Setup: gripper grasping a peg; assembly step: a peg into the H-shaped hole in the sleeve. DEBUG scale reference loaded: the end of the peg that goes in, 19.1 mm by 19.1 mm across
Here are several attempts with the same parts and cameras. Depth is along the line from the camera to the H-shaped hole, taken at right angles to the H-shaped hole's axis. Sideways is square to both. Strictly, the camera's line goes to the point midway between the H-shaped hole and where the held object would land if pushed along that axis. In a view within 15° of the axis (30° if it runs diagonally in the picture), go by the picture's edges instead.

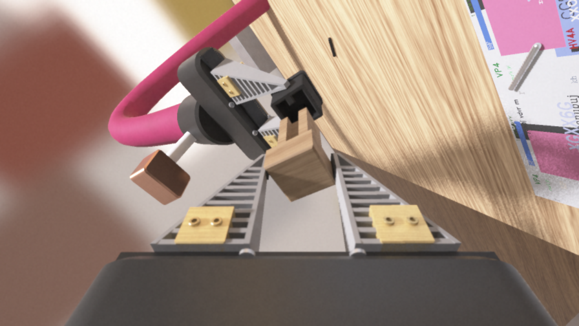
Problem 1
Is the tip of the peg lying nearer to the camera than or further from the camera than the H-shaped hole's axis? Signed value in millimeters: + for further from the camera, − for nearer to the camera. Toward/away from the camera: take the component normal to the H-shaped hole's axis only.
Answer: 2
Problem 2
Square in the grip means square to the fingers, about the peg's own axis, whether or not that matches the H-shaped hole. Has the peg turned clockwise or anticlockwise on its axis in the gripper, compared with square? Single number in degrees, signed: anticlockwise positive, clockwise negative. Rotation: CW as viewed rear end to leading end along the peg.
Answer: 28
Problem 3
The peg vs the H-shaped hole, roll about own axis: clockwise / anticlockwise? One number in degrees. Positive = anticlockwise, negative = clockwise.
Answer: -4
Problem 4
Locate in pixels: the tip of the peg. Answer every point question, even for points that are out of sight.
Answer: [300, 125]
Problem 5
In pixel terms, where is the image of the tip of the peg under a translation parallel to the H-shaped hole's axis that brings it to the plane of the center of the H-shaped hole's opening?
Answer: [299, 112]
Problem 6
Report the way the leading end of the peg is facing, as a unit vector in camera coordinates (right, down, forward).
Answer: [0.03, -0.59, 0.81]

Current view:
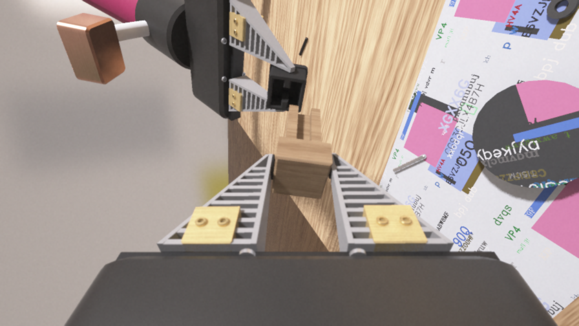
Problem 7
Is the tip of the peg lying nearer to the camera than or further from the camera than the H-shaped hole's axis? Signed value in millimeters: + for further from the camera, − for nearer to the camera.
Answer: -4
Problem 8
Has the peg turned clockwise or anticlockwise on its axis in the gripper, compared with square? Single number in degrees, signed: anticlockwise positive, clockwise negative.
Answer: -10
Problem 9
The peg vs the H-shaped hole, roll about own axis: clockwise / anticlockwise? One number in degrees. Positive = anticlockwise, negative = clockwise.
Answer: 1
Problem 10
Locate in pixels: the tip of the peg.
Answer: [302, 119]
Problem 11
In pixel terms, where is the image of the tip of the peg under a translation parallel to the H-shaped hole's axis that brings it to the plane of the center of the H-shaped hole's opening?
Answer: [302, 90]
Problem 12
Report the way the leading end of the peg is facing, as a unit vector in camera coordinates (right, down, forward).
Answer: [0.06, -0.68, 0.73]

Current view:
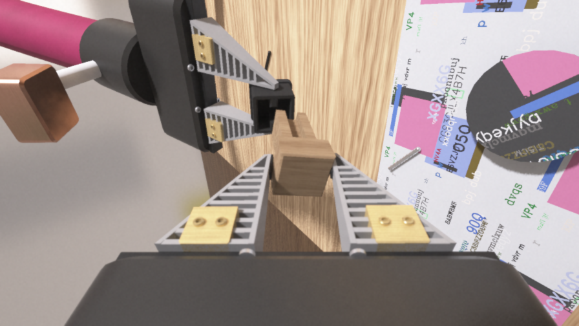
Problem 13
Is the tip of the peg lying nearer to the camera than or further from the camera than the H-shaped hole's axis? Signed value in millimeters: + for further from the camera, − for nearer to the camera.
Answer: 3
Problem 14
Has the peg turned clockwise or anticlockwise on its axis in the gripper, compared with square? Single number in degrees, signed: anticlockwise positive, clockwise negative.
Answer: -13
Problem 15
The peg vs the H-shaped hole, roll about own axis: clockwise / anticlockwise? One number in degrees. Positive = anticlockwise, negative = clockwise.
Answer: -9
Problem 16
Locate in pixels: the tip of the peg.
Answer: [288, 124]
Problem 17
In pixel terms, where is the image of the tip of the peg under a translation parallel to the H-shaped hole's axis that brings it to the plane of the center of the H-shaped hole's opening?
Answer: [285, 115]
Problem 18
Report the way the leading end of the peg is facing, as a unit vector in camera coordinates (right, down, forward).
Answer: [-0.15, -0.61, 0.78]

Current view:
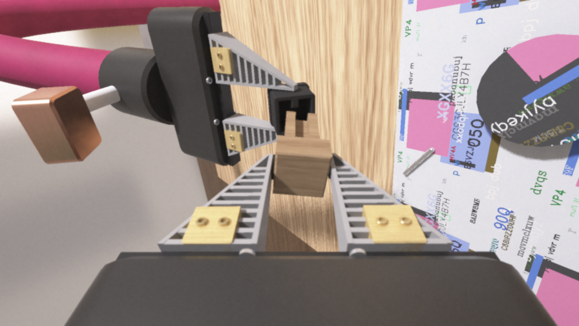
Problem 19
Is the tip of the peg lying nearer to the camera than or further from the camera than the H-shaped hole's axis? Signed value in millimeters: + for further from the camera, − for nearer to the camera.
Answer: 2
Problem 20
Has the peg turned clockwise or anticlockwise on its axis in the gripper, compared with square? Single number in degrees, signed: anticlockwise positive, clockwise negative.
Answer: -7
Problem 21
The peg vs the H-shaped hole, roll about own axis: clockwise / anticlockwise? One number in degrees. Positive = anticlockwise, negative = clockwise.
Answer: -7
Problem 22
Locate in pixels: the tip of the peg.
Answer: [300, 125]
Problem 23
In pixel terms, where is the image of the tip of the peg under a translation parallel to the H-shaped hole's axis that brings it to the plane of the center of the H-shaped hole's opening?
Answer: [295, 118]
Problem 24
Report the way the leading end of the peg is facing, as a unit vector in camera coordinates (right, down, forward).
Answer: [0.03, -0.59, 0.81]

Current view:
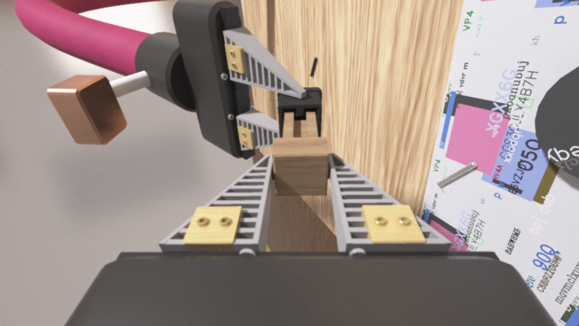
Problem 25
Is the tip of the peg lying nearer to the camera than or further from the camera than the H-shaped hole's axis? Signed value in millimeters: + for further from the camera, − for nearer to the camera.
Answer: 0
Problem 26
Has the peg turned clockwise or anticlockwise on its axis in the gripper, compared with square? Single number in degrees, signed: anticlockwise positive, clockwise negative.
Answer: 0
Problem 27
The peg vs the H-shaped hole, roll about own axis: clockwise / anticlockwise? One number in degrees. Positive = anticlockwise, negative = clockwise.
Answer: 0
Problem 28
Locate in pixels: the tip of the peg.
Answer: [300, 125]
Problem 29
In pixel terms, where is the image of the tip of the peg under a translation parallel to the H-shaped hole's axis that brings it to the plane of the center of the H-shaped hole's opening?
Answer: [300, 124]
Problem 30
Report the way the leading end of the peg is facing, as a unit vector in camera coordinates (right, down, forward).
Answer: [0.03, -0.59, 0.81]

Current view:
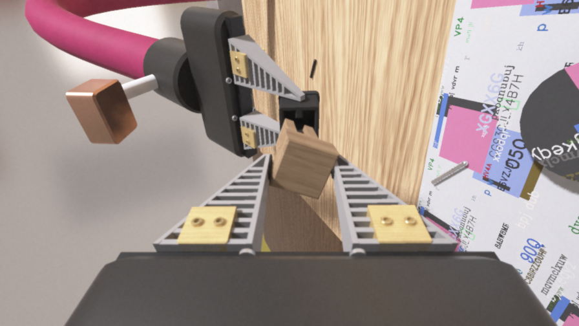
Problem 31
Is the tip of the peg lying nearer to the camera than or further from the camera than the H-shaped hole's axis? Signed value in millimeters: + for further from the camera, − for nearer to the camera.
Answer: 0
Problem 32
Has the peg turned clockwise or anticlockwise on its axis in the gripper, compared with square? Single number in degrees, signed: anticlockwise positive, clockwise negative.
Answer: -22
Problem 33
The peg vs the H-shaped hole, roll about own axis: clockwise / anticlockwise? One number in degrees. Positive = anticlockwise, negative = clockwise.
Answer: -23
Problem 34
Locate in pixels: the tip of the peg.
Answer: [293, 136]
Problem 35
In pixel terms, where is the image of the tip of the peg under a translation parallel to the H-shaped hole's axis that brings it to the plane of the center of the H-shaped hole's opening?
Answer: [294, 125]
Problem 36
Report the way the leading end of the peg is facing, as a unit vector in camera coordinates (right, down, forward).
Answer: [-0.08, -0.41, 0.91]

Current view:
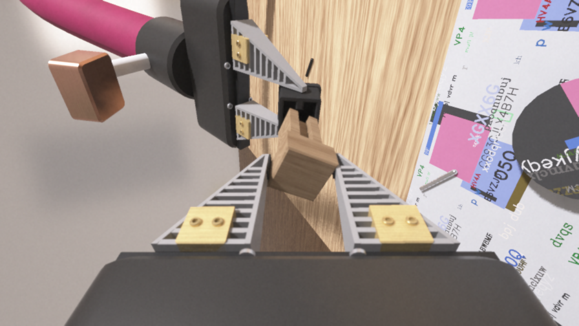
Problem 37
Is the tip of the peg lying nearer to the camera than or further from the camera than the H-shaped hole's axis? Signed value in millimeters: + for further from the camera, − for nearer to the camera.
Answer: 0
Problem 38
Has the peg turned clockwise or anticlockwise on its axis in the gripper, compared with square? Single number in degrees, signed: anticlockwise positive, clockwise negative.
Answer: -26
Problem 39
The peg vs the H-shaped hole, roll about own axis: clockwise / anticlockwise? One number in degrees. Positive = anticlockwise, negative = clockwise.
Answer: -21
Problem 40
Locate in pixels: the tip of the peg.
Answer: [297, 125]
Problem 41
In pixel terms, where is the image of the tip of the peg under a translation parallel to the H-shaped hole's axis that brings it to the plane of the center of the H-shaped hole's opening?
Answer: [297, 117]
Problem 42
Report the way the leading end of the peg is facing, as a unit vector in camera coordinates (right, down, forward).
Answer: [-0.02, -0.59, 0.81]

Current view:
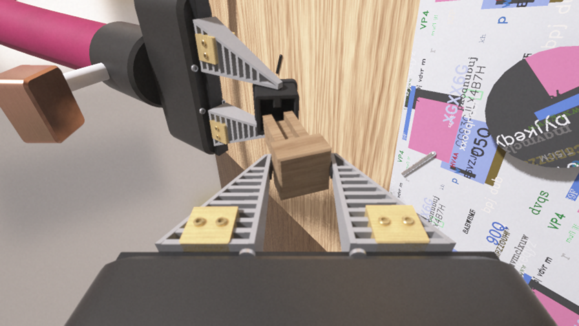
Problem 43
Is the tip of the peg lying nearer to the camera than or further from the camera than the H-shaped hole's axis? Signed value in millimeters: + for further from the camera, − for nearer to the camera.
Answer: 5
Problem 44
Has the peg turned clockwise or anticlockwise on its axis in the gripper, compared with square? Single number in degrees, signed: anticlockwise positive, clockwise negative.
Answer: 0
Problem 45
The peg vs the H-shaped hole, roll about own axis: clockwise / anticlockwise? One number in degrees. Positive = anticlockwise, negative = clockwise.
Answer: 3
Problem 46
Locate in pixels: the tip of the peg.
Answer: [278, 126]
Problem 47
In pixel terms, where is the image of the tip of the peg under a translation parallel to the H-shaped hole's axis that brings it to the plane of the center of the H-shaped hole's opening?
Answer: [277, 122]
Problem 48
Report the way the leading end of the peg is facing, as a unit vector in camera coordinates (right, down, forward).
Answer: [-0.29, -0.57, 0.77]
